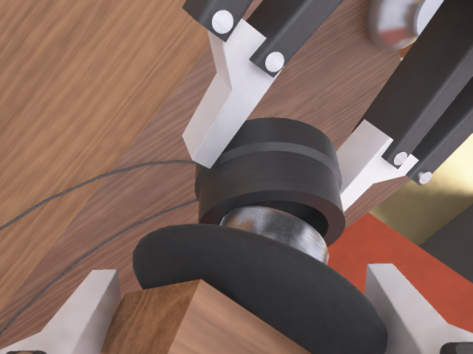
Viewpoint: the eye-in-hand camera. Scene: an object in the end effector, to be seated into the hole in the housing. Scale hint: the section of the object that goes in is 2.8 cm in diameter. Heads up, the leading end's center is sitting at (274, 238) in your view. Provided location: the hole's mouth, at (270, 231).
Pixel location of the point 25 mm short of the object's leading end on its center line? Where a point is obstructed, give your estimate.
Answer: (240, 335)

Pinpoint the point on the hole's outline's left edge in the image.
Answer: (214, 235)

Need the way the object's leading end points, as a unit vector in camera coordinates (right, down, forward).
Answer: [0.35, -0.74, 0.57]

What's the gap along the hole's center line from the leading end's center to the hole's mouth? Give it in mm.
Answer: 5.4 mm

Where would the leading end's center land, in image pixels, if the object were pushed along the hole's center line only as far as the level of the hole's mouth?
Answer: (272, 219)

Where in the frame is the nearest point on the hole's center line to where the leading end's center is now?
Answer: (272, 249)

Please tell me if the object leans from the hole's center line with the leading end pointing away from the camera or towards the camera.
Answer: away

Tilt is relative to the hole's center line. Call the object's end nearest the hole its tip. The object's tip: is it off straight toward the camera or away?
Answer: Away, by 3°.

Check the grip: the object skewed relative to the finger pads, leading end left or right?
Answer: right

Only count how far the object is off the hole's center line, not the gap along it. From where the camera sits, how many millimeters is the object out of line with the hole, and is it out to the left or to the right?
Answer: 0.7 mm, to the right

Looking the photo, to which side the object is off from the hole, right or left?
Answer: Right

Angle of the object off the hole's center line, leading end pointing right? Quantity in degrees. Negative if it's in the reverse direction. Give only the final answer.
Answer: 21

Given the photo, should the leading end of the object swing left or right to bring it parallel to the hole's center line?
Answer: left

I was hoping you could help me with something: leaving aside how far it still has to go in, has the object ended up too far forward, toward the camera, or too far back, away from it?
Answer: forward

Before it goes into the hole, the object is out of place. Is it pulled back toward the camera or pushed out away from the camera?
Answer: Pulled back
